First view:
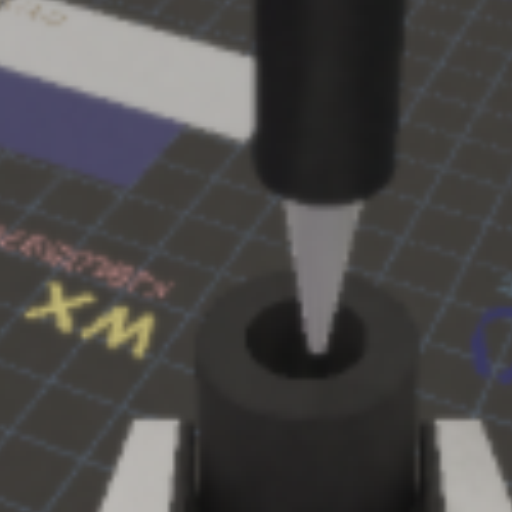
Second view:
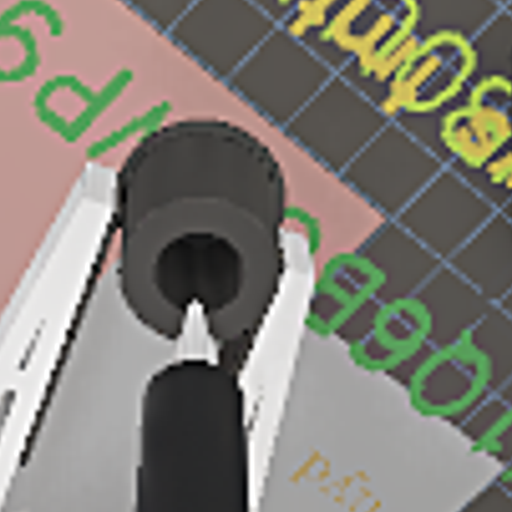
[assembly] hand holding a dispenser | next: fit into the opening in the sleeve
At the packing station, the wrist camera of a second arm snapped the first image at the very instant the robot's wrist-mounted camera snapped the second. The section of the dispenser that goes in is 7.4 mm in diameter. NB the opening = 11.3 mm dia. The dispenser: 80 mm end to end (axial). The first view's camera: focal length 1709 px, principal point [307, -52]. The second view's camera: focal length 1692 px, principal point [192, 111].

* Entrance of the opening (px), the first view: [307, 337]
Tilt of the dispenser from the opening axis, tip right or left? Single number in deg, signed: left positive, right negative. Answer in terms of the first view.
1
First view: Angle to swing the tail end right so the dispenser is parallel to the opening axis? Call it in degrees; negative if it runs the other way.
-1
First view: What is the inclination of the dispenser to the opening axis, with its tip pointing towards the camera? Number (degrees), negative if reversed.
-3
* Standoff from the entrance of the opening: 2.0 mm
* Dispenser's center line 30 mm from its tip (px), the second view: [193, 452]
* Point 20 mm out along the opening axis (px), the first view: [307, 154]
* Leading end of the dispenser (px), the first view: [316, 347]
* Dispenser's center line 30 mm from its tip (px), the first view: [327, 68]
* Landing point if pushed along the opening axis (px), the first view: [316, 364]
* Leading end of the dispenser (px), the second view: [195, 307]
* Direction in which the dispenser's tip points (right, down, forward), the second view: [0.01, -0.42, 0.91]
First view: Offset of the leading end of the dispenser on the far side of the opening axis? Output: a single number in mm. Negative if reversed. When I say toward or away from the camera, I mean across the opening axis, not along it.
-3.7
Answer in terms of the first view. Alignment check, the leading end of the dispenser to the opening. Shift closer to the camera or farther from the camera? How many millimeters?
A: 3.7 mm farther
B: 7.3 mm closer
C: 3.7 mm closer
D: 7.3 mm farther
A
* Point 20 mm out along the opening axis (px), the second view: [198, 352]
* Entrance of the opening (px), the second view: [199, 273]
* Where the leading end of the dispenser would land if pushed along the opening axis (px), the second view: [195, 300]
